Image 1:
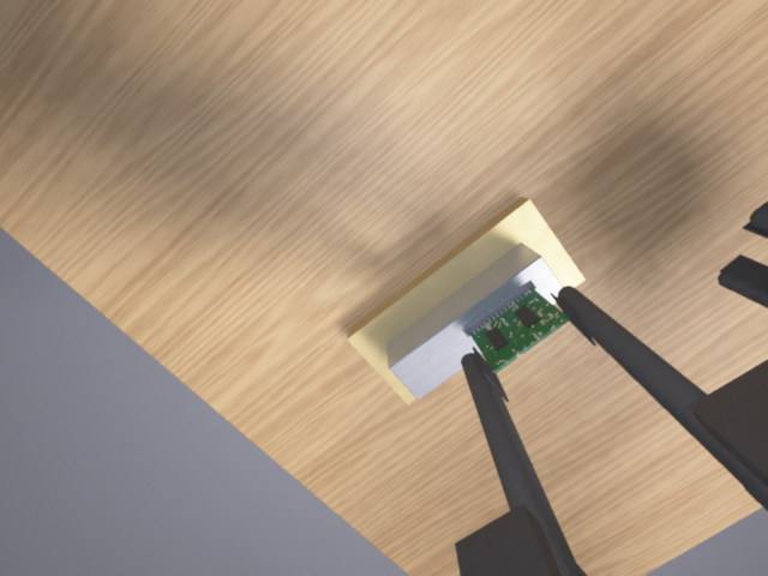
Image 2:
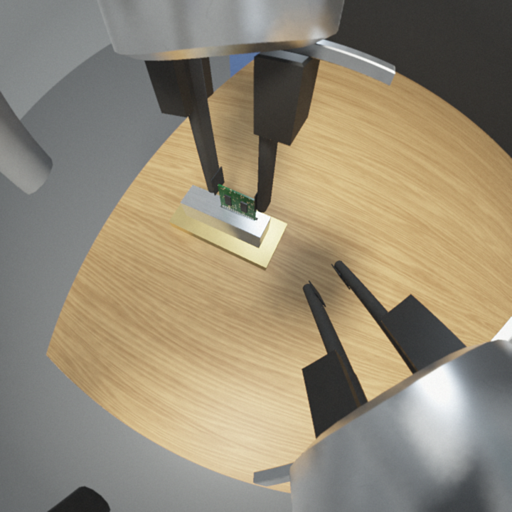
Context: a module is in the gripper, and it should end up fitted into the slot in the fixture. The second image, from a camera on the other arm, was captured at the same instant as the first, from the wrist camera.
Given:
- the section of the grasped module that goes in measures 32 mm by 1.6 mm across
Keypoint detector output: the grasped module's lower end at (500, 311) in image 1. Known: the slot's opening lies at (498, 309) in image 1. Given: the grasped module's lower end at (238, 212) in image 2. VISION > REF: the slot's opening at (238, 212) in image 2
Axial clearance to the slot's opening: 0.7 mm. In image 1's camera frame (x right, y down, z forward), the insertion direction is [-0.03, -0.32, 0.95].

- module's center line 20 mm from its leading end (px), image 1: (518, 331)
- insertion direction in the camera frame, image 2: [-0.03, 0.31, 0.95]
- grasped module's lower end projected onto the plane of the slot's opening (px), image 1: (500, 310)
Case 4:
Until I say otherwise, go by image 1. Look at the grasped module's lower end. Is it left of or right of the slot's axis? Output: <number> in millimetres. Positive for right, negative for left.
1
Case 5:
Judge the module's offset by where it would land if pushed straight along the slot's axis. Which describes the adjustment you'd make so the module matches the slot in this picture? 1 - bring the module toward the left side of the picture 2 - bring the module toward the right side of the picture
1
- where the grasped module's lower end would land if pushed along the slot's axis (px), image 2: (238, 213)
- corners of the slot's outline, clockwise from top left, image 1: (463, 329), (530, 280), (535, 287), (468, 336)
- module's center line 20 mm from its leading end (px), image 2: (237, 201)
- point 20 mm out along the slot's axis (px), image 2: (237, 199)
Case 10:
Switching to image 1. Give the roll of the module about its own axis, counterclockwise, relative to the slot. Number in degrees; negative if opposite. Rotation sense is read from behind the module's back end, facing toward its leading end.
0.0
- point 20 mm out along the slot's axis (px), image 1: (513, 328)
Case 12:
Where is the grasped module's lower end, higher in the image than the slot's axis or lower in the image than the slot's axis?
lower
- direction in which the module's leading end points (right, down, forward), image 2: [-0.05, 0.27, 0.96]
